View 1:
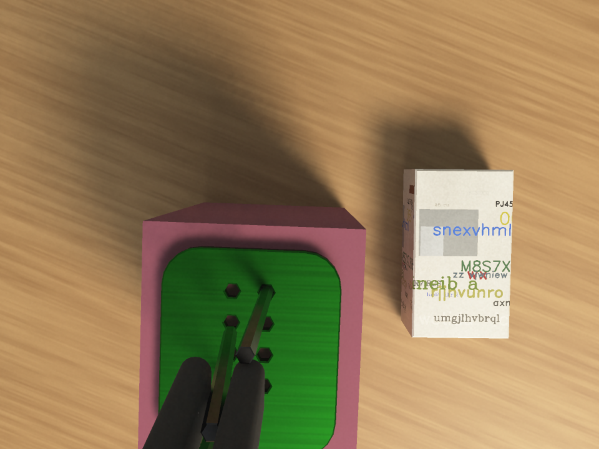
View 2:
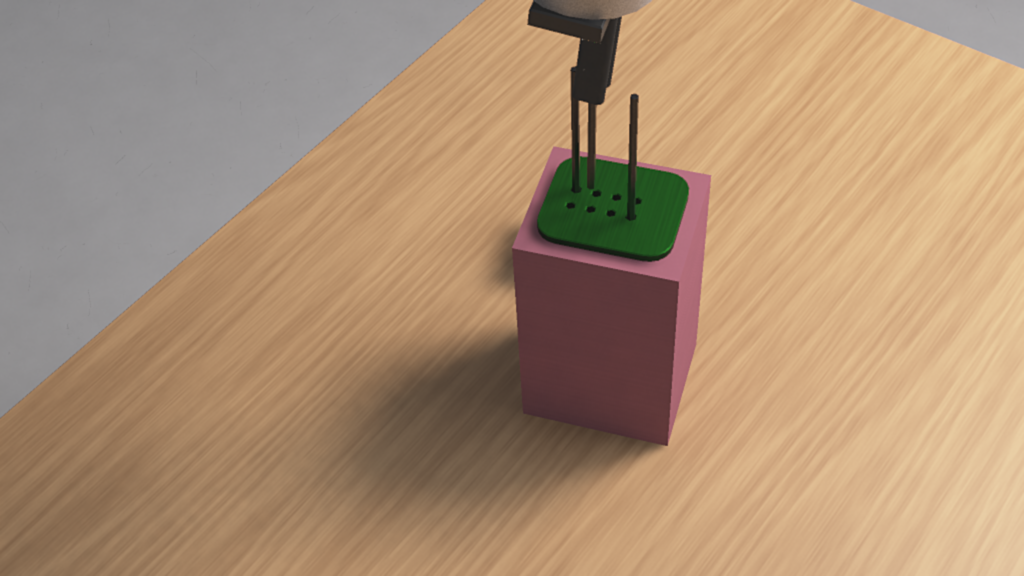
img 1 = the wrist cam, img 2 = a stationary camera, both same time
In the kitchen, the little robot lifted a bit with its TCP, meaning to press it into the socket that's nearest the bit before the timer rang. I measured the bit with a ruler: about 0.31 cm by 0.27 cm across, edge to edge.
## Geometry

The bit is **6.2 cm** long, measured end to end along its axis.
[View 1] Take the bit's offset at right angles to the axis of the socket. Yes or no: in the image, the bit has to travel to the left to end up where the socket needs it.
Yes
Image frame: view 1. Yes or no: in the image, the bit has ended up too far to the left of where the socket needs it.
No
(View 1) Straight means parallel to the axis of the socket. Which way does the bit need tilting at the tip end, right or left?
Right
